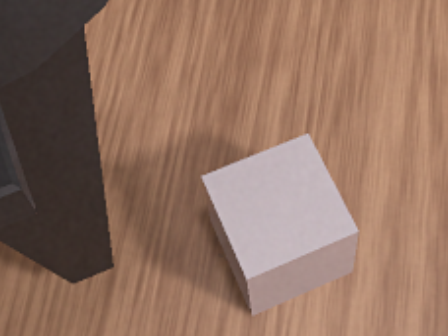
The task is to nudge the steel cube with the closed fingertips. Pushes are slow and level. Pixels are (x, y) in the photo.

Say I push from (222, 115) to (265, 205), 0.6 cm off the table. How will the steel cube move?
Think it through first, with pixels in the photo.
In the photo, it goes mostly down.
The center of mass is at (279, 225). Projected to the push's height, it's at (280, 236).
The push's line passes through the center of mass.
Pushing down, through the center of mass, slides it with almost no turn.
Answer: It slides along with almost no turn.
